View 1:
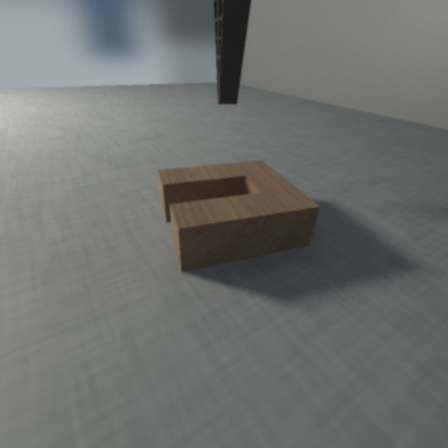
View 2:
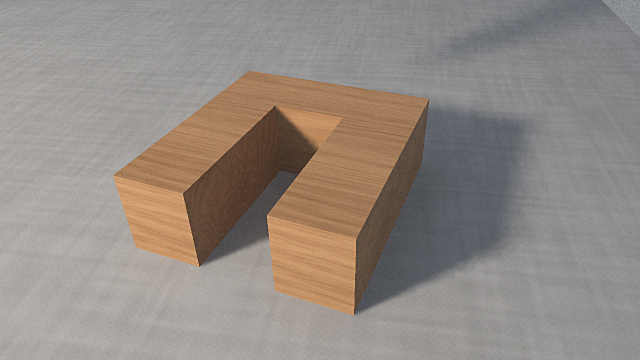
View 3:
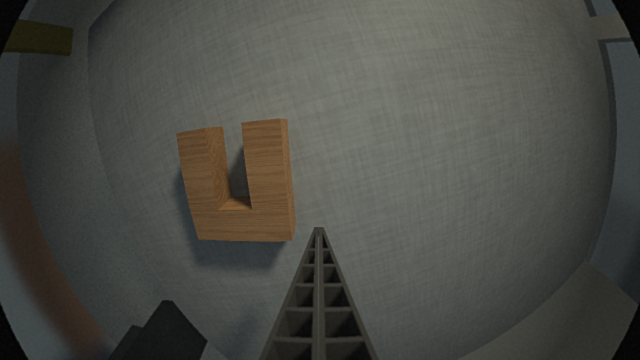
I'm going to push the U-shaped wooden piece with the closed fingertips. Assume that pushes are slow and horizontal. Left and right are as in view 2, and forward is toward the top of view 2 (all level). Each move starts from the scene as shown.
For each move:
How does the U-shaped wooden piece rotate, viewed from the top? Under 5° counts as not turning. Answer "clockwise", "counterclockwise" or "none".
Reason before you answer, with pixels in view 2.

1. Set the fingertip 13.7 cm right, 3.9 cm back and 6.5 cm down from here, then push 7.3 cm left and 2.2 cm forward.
Center of mass: [295, 162]
Path: [480, 159] to [311, 136]
Looking along the push, its line passes 2.5 cm right of the center of mass.
Pushing on the right turns it counterclockwise.
Answer: counterclockwise

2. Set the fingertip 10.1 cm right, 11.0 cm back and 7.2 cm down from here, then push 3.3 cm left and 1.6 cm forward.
Center of mass: [295, 162]
Path: [421, 302] to [319, 267]
Looking along the push, its line passes 4.4 cm left of the center of mass.
Pushing on the left turns it clockwise.
Answer: clockwise

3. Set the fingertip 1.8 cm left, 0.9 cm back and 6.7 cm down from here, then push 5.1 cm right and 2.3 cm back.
Center of mass: [295, 162]
Path: [141, 134] to [241, 158]
Looking along the push, its line passes 0.2 cm right of the center of mass.
That leaves almost no lever to turn it.
Answer: none

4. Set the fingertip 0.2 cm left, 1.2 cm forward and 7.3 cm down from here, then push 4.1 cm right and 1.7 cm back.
Center of mass: [295, 162]
Path: [187, 123] to [261, 139]
Looking along the push, its line passes 2.6 cm left of the center of mass.
Pushing on the left turns it clockwise.
Answer: clockwise

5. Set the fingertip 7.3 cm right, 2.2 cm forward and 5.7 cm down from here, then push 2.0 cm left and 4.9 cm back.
Center of mass: [295, 162]
Path: [328, 86] to [283, 134]
Looking along the push, its line passes 1.0 cm right of the center of mass.
Pushing on the right turns it counterclockwise.
Answer: counterclockwise
